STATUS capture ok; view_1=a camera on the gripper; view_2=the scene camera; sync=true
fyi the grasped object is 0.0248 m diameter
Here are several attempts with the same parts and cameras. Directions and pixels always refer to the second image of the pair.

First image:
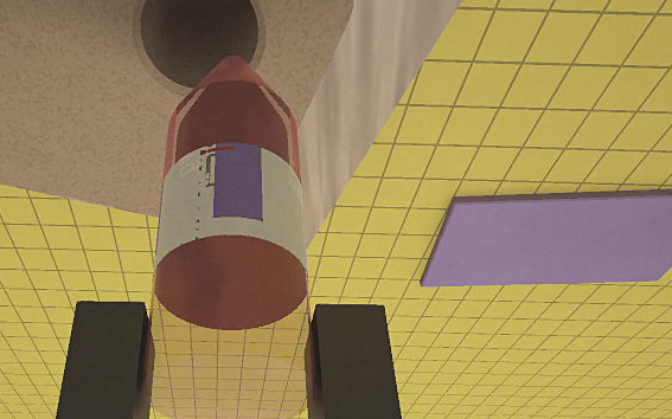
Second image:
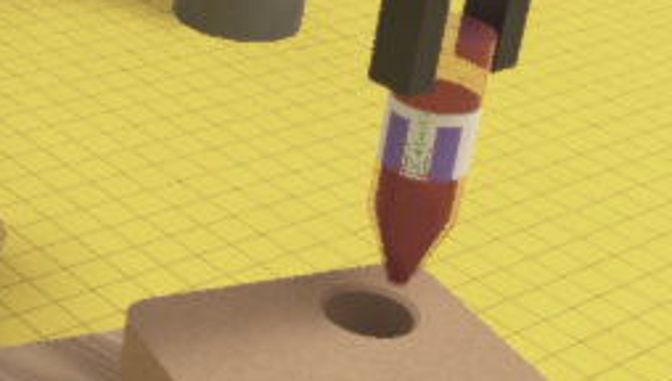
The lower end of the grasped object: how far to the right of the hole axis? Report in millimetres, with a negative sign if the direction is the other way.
5.9
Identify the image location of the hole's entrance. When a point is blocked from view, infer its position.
[370, 310]

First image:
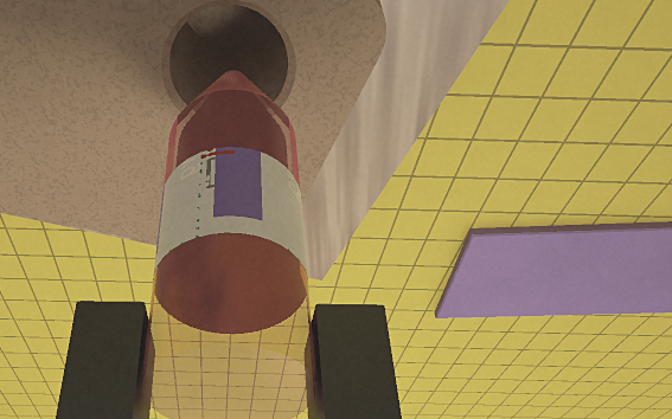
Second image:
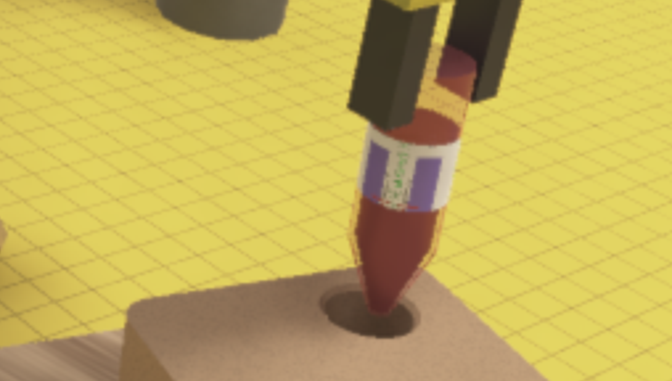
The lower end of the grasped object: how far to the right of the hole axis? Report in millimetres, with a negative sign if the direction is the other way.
2.3
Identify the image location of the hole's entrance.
[370, 310]

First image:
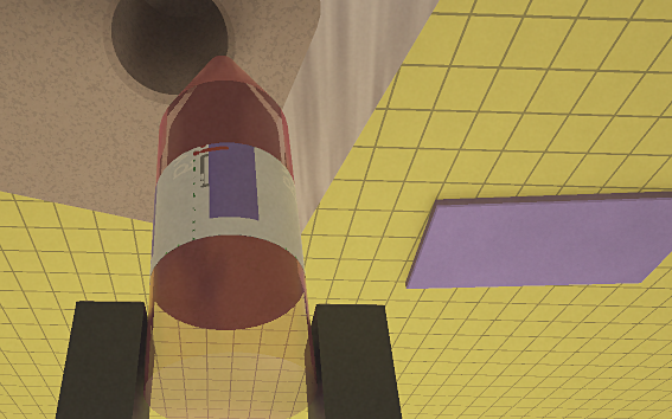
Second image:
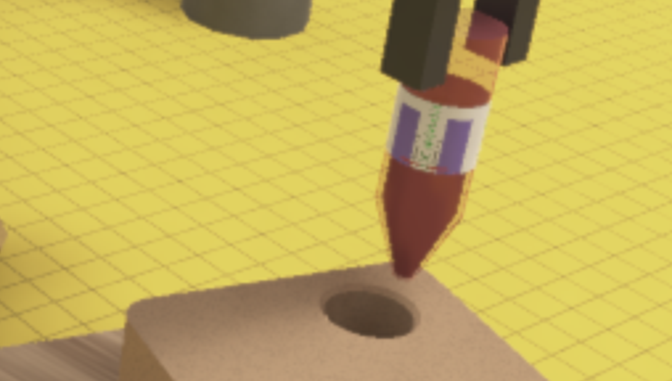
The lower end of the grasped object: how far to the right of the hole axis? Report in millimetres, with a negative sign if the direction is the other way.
7.1
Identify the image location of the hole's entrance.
[370, 310]
